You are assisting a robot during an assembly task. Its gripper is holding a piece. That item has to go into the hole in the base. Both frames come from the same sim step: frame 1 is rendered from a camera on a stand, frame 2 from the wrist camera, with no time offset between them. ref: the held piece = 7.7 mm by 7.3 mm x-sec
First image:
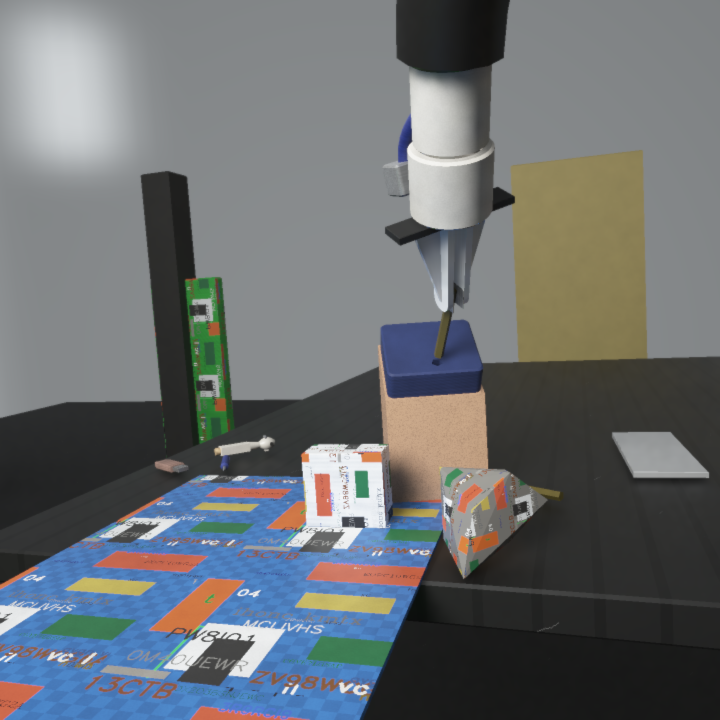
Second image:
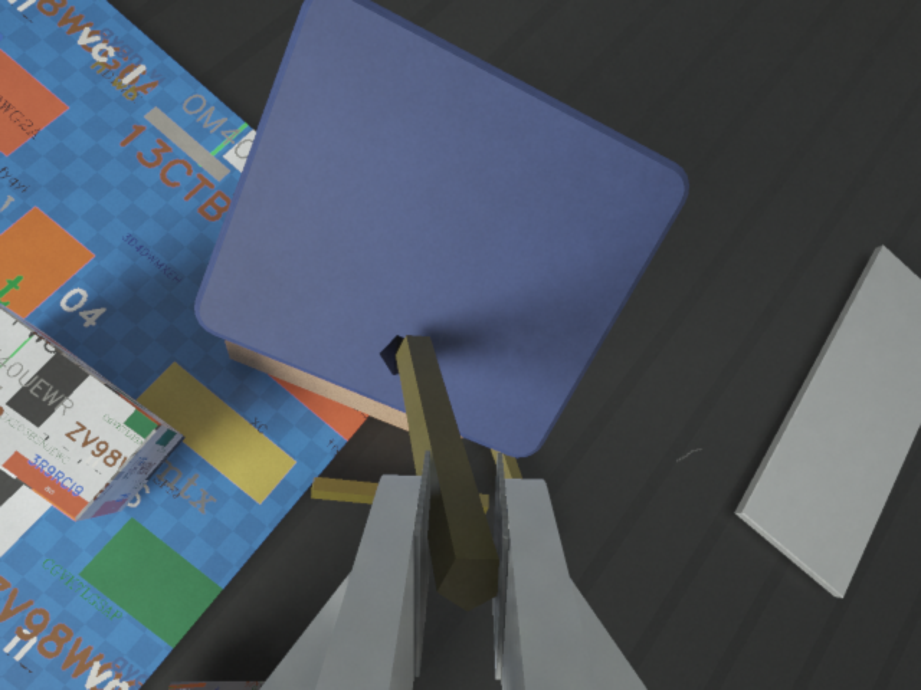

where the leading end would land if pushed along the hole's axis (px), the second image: [416, 344]
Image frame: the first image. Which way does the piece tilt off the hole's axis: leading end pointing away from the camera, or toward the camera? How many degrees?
2.0° toward
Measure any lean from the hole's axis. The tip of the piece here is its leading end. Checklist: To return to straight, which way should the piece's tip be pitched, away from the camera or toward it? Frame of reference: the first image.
The tip should be pitched 2.0° away from the camera.
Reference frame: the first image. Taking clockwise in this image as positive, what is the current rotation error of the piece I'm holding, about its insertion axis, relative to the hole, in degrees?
-17.7°
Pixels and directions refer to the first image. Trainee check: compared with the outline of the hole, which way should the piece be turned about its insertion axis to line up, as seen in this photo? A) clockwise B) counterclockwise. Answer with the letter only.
A
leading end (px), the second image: [416, 351]
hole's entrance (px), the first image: [437, 362]
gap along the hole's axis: 4.0 mm
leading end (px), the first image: [438, 355]
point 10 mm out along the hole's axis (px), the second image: [399, 375]
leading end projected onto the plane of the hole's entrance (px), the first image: [438, 359]
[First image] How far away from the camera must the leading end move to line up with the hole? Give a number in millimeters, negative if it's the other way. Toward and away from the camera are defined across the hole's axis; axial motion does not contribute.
-3.9
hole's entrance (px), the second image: [402, 356]
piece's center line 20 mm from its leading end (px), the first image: [442, 336]
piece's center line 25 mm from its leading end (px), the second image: [430, 411]
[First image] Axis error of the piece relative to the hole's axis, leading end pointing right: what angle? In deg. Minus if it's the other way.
-6.8
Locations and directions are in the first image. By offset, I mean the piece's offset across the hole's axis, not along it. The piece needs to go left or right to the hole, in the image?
Left
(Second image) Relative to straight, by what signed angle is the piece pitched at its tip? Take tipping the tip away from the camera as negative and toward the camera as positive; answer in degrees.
+1.7°
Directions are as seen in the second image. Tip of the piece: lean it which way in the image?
Right
